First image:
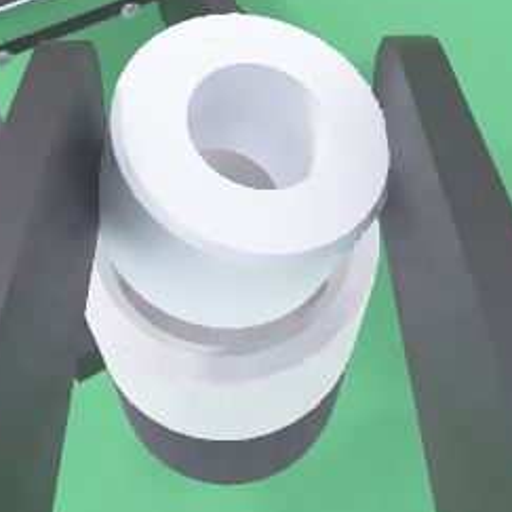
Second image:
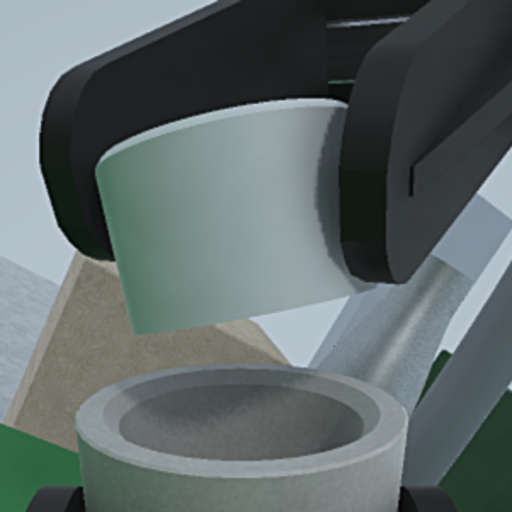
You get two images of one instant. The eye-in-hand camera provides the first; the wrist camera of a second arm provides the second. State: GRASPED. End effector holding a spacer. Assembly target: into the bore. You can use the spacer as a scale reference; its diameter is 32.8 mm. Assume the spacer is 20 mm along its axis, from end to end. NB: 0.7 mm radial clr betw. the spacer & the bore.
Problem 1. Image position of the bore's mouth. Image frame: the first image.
[223, 225]
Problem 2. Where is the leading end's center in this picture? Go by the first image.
[221, 203]
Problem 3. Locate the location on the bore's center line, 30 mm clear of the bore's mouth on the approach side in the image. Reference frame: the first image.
[219, 106]
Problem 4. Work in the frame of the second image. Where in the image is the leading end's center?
[253, 309]
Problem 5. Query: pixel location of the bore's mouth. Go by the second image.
[241, 406]
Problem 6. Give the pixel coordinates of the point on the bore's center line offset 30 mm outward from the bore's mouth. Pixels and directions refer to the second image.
[241, 161]
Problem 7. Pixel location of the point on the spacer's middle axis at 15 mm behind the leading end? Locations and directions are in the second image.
[232, 187]
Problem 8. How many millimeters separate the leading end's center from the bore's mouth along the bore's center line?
13 mm
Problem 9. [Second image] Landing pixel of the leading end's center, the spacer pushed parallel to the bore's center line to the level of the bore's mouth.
[252, 399]
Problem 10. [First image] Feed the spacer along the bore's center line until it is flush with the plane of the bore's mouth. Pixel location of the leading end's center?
[222, 245]
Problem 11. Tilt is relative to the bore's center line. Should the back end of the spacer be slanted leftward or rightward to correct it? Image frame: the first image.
It should be slanted leftward.
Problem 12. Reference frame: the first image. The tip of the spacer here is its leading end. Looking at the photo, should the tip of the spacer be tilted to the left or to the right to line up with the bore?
To the right.
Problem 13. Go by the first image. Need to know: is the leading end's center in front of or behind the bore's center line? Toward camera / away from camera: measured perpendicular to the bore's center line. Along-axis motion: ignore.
In front
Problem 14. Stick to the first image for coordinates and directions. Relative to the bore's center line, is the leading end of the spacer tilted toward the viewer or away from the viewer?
Away
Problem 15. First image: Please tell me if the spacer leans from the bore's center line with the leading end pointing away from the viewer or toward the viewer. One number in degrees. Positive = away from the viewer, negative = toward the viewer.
2.7
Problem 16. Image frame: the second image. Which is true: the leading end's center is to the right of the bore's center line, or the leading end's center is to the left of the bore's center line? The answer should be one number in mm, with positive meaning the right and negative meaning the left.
2
